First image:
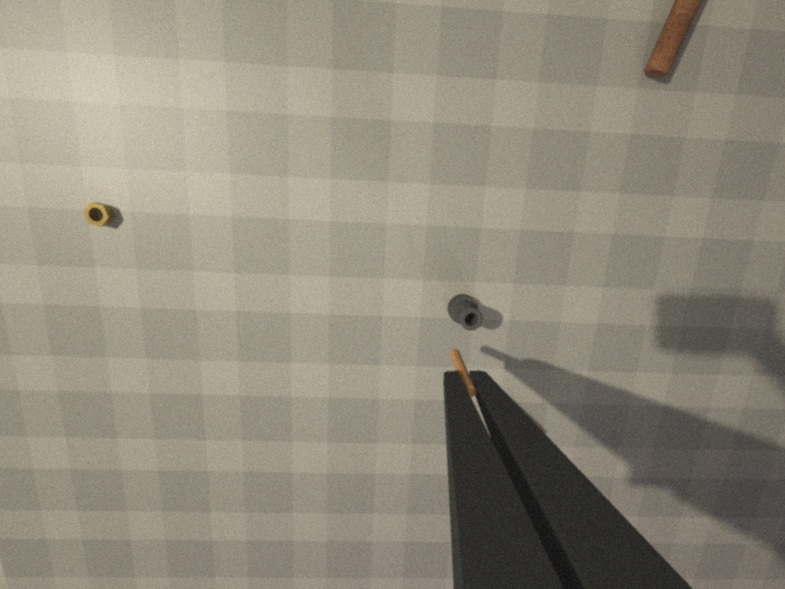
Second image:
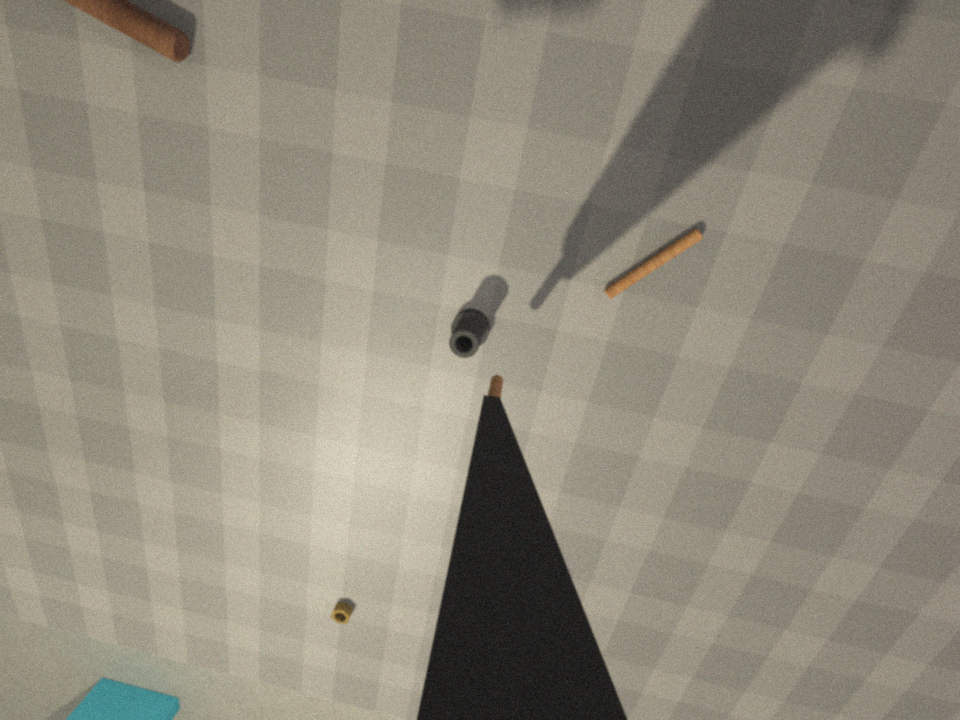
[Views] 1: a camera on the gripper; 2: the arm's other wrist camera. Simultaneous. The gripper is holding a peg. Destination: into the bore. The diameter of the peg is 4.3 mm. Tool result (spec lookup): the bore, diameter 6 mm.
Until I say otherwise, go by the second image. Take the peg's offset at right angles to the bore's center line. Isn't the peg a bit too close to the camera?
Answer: No

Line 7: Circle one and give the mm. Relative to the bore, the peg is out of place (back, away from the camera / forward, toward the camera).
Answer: Back, away from the camera, 6.7 mm

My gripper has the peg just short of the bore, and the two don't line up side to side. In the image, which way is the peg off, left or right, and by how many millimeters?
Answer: Right, 14.5 mm

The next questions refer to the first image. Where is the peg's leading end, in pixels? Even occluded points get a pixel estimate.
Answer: x=454, y=353

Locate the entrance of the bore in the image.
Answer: x=471, y=319

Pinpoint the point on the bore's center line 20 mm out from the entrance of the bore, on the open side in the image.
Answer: x=484, y=334

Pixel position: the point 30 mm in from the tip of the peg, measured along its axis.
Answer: x=467, y=384

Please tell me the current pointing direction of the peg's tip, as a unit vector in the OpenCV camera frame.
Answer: [0.02, -0.22, 0.97]

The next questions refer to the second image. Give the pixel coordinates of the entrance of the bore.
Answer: x=463, y=344

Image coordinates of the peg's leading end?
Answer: x=497, y=380

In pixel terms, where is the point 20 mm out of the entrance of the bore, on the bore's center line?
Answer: x=454, y=366

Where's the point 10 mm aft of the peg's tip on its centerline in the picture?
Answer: x=494, y=394

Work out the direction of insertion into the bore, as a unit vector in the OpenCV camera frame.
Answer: [0.12, -0.36, 0.92]

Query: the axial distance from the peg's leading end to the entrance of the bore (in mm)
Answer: 6.1 mm

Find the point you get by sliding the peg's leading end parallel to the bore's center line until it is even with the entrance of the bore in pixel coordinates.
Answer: x=498, y=373

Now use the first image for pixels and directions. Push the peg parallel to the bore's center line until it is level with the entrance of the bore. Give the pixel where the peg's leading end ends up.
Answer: x=452, y=348
